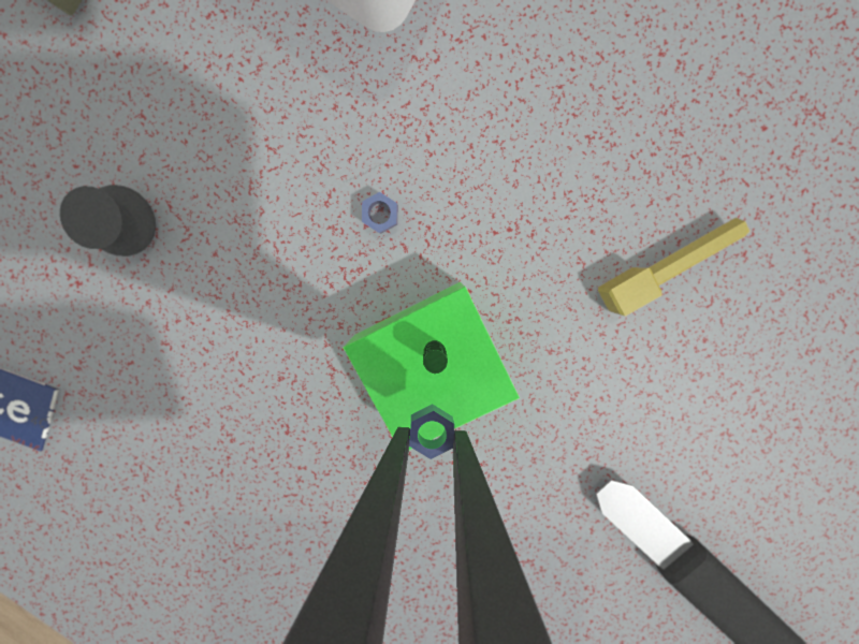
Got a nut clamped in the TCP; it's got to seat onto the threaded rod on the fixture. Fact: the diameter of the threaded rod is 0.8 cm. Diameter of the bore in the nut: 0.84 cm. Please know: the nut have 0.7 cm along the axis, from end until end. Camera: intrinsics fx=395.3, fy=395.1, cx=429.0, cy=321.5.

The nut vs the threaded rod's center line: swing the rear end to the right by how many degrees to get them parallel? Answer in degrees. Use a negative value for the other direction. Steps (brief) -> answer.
Leading end at [431, 426]
10 mm back along its center line: [432, 439]
If it were straight, that would be at [431, 441]
The difference has a component of 1.4 px to the right
At about 3.53 px/mm, that's 1.4 / 3.53 = 0.4 mm
Its rear end leans asin(0.4 / 10) = 2° that way, so its leading end points to the left
Answer: -2
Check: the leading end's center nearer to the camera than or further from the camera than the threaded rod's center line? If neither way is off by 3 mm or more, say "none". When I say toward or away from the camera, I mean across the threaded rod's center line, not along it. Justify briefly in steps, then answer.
Leading end at [431, 426], threaded rod at [435, 362]
Gap along the axis ≈ 5.1 mm
Pushed straight on, it lands at [430, 420]
Its miss has a component of 57.8 px further from the camera
Scale that way ≈ 3.02 px/mm
Offset = 57.8 / 3.02 = 19.1 mm
Answer: further
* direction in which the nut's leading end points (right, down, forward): [-0.04, -0.10, 0.99]
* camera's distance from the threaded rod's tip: 12.4 cm
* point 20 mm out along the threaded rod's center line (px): [436, 382]
